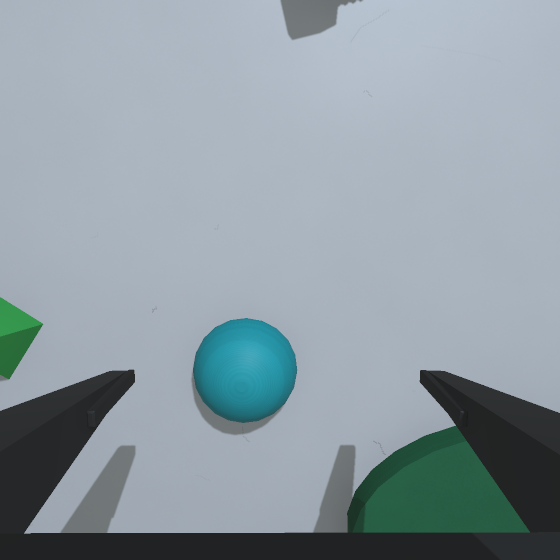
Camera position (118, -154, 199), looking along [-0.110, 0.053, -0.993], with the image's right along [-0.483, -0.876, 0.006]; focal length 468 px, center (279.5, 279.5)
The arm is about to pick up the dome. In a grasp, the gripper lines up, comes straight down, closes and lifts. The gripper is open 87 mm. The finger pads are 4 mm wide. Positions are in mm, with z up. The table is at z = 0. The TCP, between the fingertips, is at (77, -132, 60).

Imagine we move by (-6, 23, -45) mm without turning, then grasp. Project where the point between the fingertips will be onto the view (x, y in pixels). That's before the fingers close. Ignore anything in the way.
(234, 377)

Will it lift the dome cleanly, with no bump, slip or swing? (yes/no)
no

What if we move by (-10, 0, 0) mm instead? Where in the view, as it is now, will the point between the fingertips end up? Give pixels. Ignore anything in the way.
(292, 402)

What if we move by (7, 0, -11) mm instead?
(267, 347)

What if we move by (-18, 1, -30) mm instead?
(297, 391)
